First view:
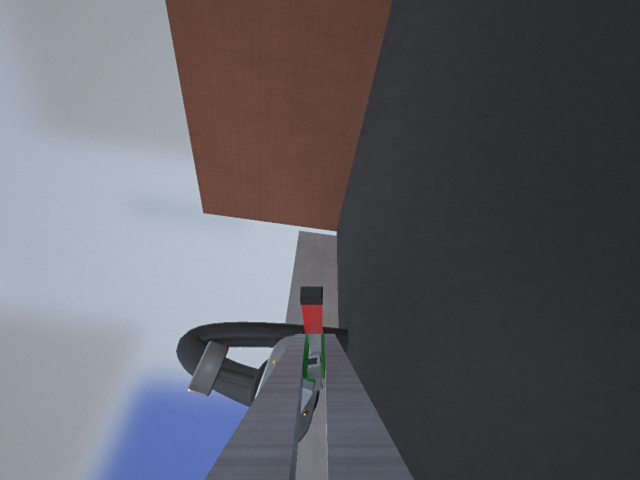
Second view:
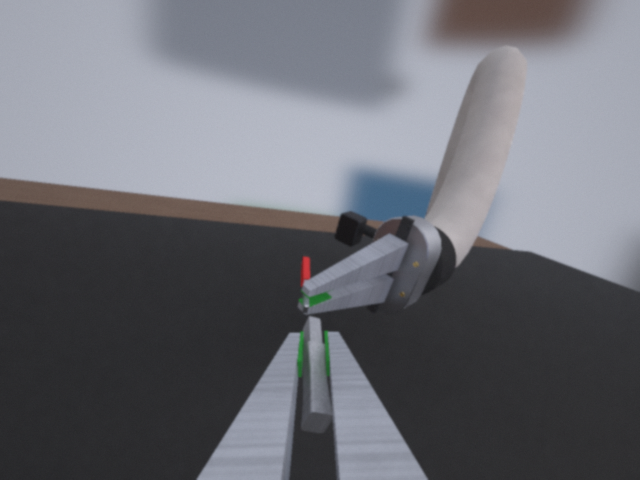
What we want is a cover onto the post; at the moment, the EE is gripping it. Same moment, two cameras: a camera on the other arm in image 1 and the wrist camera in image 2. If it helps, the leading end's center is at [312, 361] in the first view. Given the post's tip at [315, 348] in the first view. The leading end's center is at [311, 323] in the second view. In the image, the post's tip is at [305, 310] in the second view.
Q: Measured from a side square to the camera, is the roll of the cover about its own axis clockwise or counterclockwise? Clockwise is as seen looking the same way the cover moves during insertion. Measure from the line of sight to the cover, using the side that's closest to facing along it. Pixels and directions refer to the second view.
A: clockwise
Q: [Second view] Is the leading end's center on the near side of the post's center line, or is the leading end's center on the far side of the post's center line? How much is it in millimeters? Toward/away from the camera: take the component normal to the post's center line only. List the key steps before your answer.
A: The second view: leading end at [311, 323], post at [305, 310]
The first view: leading end at [312, 361], post at [315, 348]
Let g be the gap along the axis, d the offset away from the second view's camera, and s the offset to the right in the second view
s ≈ 3.4 mm
In the second view it looks 8.1 mm out along the axis: 0.66 g + 0.76 d - 0.01 s = 8.1
In the first view it looks -2.7 mm across the axis (right is positive): 0.95 d - 0.31 s = -2.7
Solving: g = 14.3 mm, d = -1.7 mm
Answer: near side, 1.7 mm
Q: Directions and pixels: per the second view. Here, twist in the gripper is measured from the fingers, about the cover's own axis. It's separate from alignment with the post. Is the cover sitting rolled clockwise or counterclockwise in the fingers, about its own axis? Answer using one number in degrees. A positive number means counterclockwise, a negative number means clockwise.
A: -23
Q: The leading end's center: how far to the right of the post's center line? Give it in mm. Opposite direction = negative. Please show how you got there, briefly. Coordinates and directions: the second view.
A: Leading end at [311, 323], post at [305, 310]
Gap along the axis ≈ 14.5 mm
Pushed straight on, it lands at [310, 307]
Its miss has a component of 5.2 px right
Scale that way ≈ 1.52 px/mm
Offset = 5.2 / 1.52 = 3.4 mm
Answer: 3.4
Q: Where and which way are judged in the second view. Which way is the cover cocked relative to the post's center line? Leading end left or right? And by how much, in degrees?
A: left, 1°
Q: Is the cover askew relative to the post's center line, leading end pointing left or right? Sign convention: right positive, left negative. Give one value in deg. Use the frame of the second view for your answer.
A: -1
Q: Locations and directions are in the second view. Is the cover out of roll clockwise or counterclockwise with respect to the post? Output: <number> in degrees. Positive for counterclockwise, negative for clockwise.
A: -9
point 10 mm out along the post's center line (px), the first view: [315, 354]
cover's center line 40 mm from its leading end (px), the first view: [313, 377]
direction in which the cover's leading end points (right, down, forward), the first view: [0.00, -0.66, -0.76]
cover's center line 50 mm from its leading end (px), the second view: [316, 406]
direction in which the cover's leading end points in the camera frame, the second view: [-0.07, -0.43, 0.90]
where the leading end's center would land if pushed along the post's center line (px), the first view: [311, 354]
